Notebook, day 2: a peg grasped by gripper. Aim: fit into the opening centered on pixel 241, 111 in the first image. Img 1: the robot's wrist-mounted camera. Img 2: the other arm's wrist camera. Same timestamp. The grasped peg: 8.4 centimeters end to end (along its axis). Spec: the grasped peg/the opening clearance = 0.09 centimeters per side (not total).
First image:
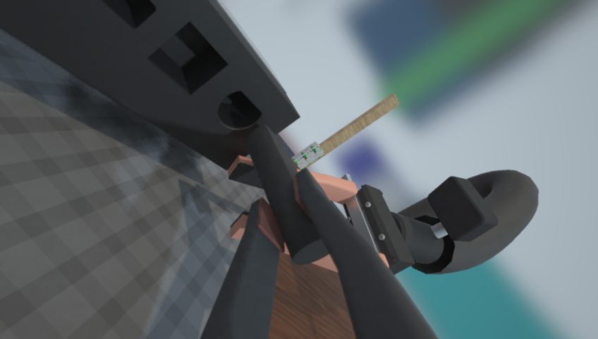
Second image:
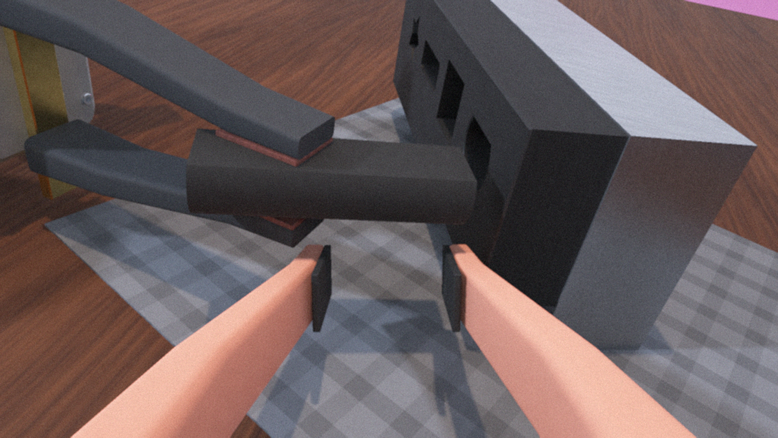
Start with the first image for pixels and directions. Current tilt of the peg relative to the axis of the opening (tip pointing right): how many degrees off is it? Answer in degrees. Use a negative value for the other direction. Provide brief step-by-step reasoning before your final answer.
Tip at (265, 140)
50 mm back along its center line: (292, 198)
If it were straight, that would be at (292, 198)
The difference has a component of 0.0 px left
At about 1.75 px/mm, that's 0.0 / 1.75 = 0.0 mm
Its back end leans asin(0.0 / 50) = 0° that way
So: 0

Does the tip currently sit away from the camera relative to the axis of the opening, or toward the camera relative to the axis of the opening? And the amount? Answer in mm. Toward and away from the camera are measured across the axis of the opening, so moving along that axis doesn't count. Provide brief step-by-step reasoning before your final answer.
The first image: tip at (265, 140), opening at (241, 111)
The second image: tip at (462, 183), opening at (475, 151)
Let g be the gap along the axis, d the offset away from the first image's camera, and s the offset to the right in the first image
s ≈ 6.5 mm
In the first image it looks 23.4 mm out along the axis: 0.63 g + 0.78 d - 0.02 s = 23.4
In the second image it looks 3.3 mm out along the axis: 0.94 g - 0.24 d - 0.24 s = 3.3
Solving: g = 10.7 mm, d = 21.5 mm
So: Away, 21.5 mm

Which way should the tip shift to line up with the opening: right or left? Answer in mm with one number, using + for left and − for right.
+6.5
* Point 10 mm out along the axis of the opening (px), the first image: (245, 121)
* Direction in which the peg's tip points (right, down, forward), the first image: [-0.38, -0.73, 0.57]
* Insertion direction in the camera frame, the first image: [-0.38, -0.73, 0.57]
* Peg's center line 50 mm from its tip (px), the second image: (309, 174)
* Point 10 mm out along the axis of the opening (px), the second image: (449, 149)
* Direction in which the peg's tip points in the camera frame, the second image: [0.98, 0.04, 0.20]
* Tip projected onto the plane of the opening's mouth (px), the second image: (493, 185)
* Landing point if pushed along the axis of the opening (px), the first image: (260, 130)
